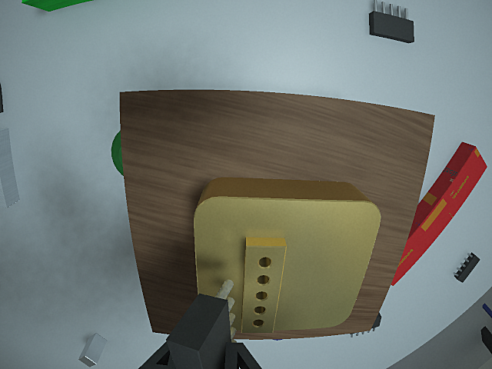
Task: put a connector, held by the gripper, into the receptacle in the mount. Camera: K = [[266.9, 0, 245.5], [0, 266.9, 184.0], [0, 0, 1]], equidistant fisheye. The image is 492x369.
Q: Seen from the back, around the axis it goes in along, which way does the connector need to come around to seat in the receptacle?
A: Clockwise

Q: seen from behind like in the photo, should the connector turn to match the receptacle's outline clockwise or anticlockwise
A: clockwise

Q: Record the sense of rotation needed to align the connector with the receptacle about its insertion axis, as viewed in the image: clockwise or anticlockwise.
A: clockwise

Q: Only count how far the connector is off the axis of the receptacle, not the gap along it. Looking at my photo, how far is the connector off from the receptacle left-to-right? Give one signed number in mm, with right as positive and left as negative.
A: -11 mm

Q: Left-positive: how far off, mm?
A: 11 mm

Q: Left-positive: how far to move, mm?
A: -11 mm

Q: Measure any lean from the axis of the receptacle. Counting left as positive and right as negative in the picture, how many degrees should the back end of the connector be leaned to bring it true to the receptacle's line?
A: -19°

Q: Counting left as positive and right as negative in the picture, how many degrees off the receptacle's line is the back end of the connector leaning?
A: 19°

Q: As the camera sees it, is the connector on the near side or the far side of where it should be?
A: the far side
